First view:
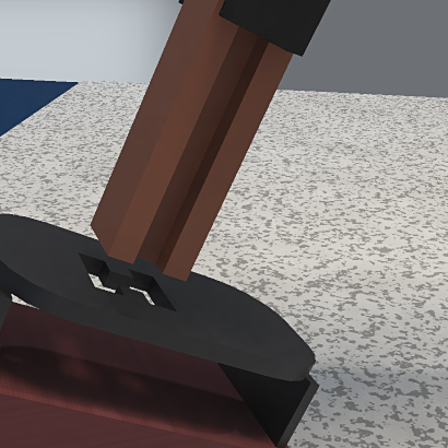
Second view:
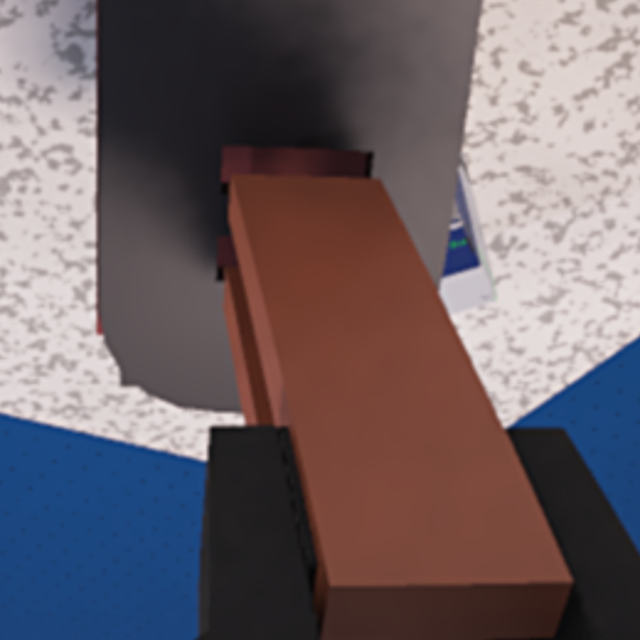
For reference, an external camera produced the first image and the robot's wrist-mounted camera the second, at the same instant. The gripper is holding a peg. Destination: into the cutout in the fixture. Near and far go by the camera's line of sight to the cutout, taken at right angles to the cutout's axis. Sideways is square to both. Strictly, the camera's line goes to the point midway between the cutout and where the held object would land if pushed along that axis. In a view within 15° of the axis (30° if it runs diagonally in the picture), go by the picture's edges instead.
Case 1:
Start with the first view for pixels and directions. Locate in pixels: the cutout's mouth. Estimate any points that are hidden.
(126, 281)
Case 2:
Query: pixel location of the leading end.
(136, 252)
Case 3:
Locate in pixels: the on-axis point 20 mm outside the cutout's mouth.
(157, 211)
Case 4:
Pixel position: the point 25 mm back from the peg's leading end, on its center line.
(176, 162)
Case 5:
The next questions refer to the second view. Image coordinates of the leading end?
(300, 244)
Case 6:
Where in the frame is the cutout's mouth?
(293, 217)
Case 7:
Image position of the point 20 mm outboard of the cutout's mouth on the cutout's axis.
(314, 279)
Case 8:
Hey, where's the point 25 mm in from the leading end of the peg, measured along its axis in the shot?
(329, 330)
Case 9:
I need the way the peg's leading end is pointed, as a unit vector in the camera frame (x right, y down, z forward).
[0.00, -0.62, 0.78]
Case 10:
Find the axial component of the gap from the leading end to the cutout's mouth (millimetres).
8.2
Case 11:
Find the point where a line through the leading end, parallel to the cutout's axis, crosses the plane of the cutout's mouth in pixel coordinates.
(292, 220)
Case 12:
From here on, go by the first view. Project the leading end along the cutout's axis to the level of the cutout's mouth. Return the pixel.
(124, 280)
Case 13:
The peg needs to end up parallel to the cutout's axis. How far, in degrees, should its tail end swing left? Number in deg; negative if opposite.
0
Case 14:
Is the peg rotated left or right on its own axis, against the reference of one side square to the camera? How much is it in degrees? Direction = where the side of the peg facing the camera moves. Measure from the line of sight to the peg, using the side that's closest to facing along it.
22 degrees right
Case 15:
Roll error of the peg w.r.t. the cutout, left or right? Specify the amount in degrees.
0 degrees
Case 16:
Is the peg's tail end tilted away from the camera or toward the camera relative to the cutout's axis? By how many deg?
0 degrees
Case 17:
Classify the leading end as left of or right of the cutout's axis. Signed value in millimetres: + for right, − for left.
-0.5
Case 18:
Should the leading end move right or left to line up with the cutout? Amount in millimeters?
0.5 mm right
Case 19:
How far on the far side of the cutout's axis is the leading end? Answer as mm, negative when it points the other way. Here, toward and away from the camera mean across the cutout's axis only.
-0.1
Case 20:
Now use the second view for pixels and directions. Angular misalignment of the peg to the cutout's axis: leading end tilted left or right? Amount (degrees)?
0 degrees
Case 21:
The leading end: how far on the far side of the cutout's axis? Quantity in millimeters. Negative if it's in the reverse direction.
0.4
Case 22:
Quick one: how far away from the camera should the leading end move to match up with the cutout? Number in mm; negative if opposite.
-0.4
